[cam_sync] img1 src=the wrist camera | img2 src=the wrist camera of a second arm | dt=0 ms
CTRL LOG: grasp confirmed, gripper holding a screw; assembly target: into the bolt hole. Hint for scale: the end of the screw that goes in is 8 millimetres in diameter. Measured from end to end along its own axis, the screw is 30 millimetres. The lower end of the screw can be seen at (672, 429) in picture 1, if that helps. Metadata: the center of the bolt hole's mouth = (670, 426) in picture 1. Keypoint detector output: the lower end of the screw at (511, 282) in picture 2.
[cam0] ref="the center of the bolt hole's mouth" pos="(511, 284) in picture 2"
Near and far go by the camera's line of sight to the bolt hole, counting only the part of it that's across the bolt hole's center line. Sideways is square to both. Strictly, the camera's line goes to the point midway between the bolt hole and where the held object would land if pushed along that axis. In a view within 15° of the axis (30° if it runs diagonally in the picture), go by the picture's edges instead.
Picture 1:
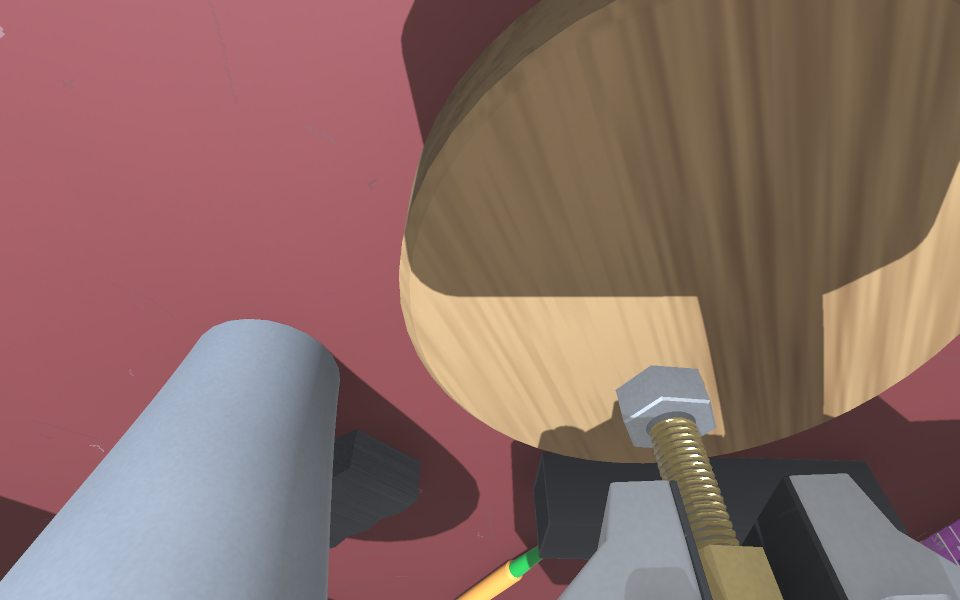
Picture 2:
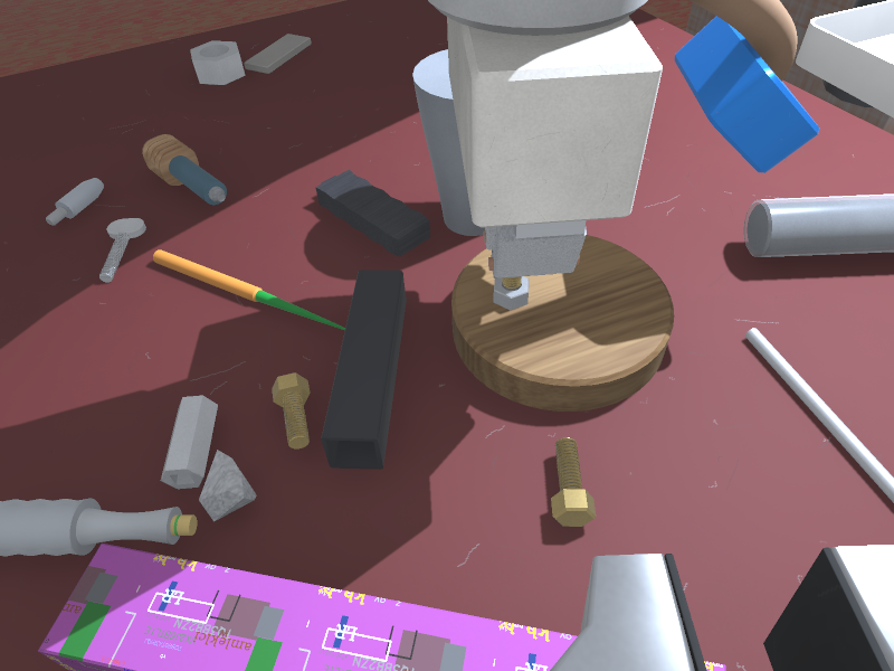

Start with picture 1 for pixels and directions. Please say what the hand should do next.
It's lined up and straight, so slide it straight in.
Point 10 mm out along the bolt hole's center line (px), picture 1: (688, 480)
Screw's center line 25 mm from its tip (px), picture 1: (724, 588)
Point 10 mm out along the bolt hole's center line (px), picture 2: (512, 265)
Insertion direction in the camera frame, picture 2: [0.03, 0.68, 0.73]
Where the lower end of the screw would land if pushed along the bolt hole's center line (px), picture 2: (511, 284)
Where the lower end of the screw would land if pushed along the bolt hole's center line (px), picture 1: (670, 426)
